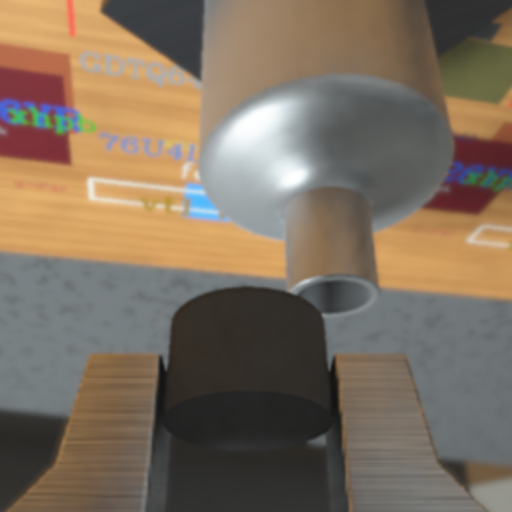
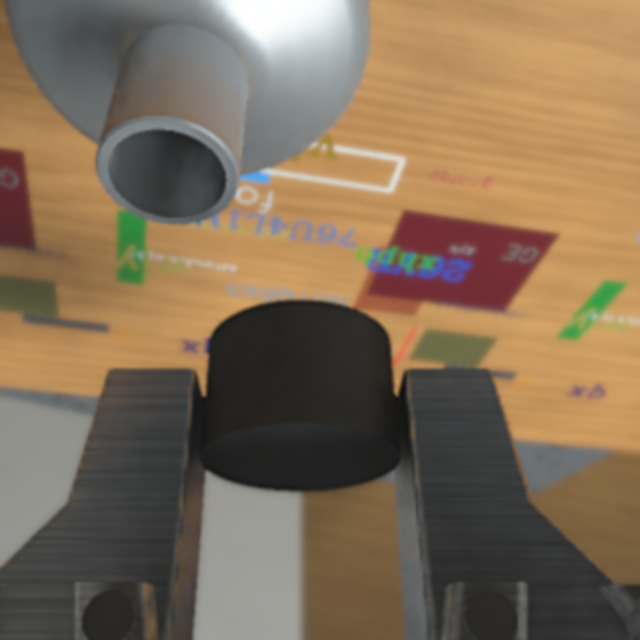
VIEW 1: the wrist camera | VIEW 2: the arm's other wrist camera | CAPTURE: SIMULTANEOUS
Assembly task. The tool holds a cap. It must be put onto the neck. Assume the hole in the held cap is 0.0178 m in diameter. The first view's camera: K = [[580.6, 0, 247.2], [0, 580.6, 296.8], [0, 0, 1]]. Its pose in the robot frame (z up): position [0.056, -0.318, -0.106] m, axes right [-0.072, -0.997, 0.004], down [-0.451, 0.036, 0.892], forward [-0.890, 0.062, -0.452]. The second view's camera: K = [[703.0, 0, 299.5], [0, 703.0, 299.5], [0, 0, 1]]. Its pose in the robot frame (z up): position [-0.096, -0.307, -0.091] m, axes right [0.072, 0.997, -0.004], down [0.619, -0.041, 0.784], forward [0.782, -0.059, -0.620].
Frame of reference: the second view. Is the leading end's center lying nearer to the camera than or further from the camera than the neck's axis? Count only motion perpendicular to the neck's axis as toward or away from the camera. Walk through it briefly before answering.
The second view: leading end at x=299, y=346, neck at x=167, y=176
The first view: leading end at x=247, y=327, neck at x=333, y=298
Let g be the gap along the axis, d the offset away from the second view's camera, and s the offset to the right in the second view
s ≈ 17.7 mm
In the second view it looks 17.3 mm out along the axis: 0.68 g + 0.72 d - 0.11 s = 17.3
In the first view it looks 3.4 mm out along the axis: 0.9 g - 0.43 d - 0.13 s = 3.4
Solving: g = 13.2 mm, d = 14.3 mm
Answer: further

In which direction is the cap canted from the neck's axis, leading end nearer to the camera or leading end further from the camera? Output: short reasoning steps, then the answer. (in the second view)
If it were straight, the cap would be seen about 55° from end-on
It's seen about 61° from end-on
Its tail end leans 61 - 55 = 6° further from the camera, so its leading end points nearer to the camera
Answer: nearer
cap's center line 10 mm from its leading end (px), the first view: x=247, y=390
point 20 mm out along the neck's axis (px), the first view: x=341, y=404
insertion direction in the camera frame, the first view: [0.00, -0.89, 0.45]
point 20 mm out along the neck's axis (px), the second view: x=143, y=310
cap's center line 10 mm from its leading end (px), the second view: x=299, y=421
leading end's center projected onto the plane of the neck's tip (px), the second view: x=300, y=267
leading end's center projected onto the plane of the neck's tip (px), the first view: x=247, y=251
